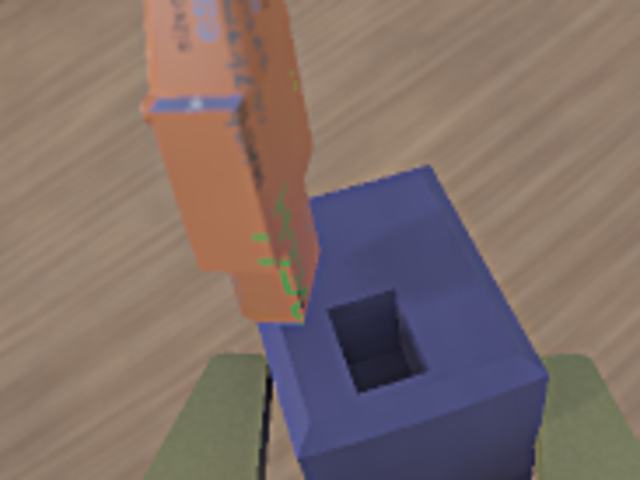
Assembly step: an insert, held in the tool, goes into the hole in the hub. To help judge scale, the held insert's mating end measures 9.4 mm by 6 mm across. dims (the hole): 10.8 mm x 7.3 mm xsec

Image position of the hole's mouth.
(376, 339)
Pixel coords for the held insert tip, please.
(286, 295)
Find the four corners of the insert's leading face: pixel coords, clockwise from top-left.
(270, 269), (315, 270), (303, 323), (255, 322)
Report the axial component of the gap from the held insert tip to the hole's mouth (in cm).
0.32
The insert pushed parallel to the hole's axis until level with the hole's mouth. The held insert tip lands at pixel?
(291, 314)
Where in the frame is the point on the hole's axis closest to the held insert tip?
(373, 321)
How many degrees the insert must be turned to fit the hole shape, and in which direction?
22.7° counterclockwise
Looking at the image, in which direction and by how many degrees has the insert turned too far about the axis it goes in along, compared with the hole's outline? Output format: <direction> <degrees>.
clockwise 22.7
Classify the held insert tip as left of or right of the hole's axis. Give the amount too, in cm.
0.77 cm left
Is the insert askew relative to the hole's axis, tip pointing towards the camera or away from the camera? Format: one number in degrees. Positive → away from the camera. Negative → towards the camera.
-8.3
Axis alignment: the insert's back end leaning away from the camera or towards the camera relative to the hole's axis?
Away
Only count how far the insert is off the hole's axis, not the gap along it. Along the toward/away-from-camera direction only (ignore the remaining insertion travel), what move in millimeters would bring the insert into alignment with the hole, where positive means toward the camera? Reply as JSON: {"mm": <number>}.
{"mm": 5.3}
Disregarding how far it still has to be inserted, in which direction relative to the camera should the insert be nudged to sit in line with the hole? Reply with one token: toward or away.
toward
